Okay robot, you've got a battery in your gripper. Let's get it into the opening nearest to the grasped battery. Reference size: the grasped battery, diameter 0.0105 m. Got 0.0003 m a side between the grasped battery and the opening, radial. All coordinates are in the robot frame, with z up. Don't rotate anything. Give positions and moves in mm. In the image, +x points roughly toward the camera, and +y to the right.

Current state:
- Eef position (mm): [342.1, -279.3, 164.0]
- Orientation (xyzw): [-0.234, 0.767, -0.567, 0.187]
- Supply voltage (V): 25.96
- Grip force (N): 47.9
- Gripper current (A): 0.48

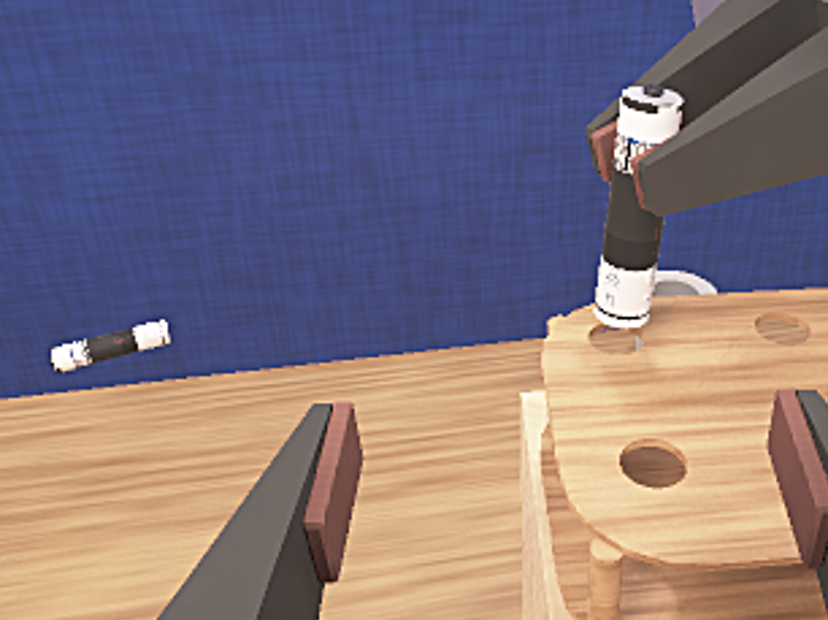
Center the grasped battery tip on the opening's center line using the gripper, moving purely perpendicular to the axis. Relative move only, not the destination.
[0.0, -0.7, 0.0]
